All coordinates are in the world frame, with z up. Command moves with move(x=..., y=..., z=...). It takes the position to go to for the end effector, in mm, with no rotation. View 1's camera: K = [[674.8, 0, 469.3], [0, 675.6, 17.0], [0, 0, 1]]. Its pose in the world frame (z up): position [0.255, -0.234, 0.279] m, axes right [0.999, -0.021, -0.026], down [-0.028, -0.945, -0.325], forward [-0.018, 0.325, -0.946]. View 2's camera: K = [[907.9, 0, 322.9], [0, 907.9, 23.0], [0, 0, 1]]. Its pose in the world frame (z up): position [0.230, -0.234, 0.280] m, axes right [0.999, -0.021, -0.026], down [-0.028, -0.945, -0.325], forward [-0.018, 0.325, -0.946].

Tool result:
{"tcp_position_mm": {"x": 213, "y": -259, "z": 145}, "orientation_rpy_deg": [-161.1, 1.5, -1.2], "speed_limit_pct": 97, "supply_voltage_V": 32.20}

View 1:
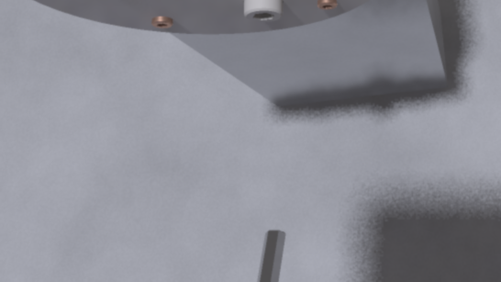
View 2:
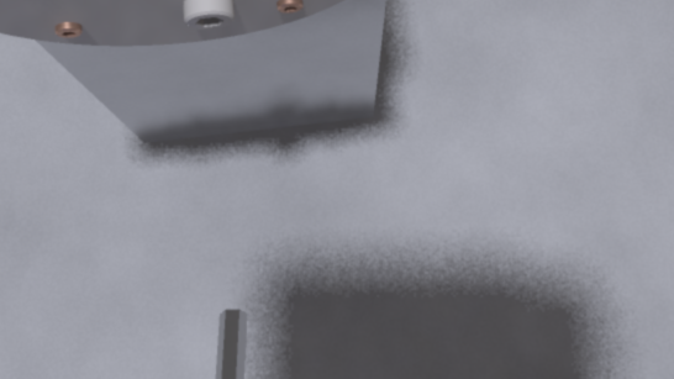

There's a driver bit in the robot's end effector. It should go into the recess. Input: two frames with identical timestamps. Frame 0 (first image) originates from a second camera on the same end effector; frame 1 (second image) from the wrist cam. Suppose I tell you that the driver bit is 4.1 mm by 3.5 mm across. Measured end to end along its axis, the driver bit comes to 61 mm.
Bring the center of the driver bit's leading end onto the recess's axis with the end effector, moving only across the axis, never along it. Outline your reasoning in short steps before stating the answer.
Now at {"x": 213, "y": -259, "z": 145}
Move by {"x": 1, "y": 0, "z": 8}
x: 213 + 1 = 214
y: -259 + 0 = -259
z: 145 + 8 = 153
Answer: move(x=214, y=-259, z=153)
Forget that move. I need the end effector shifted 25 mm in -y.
move(x=213, y=-284, z=145)
